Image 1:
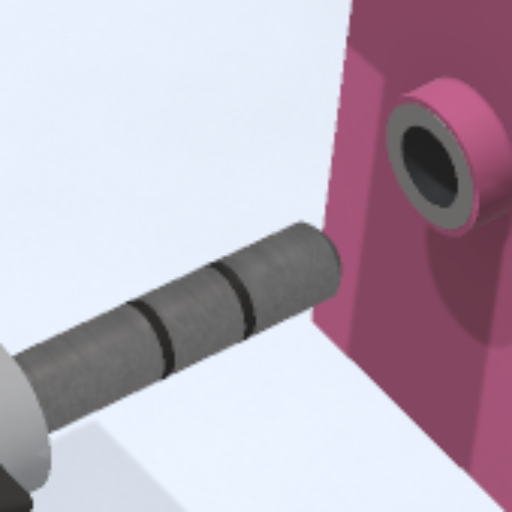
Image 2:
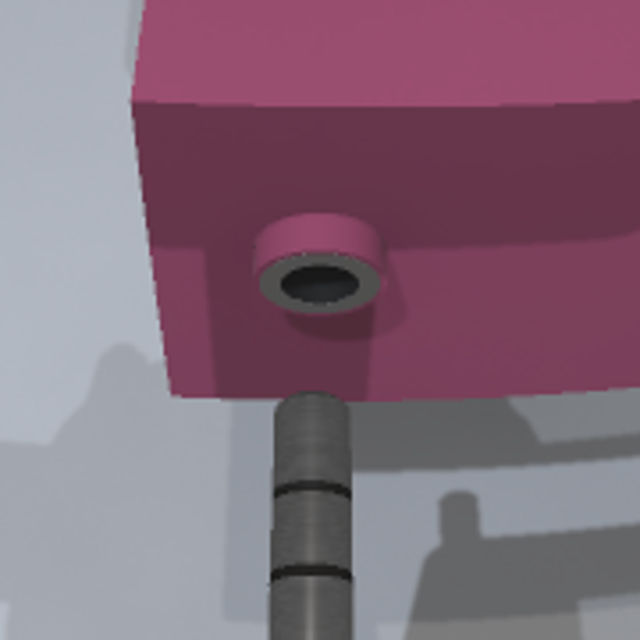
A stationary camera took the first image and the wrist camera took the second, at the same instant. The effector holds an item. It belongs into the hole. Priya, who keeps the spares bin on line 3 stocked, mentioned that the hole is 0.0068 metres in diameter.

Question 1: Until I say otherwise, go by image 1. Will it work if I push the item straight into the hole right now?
Not yet. Shift the item 2.6 mm up in the image and 4.3 mm towards the camera. Then push it straight in.
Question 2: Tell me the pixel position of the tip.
(323, 255)
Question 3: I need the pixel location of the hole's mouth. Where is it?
(429, 166)
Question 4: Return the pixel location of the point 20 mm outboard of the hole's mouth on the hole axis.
(221, 268)
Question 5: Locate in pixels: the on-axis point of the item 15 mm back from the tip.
(165, 330)
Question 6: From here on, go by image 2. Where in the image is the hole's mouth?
(319, 284)
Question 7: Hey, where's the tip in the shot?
(312, 401)
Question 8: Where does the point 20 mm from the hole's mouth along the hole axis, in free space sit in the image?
(320, 491)
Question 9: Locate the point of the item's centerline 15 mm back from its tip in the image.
(311, 559)
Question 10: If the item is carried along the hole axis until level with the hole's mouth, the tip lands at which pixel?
(312, 311)
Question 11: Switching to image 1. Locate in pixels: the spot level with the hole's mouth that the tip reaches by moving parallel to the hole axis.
(418, 209)
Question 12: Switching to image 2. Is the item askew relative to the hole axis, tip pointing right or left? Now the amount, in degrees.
0°
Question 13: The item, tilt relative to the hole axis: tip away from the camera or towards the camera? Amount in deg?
1° away
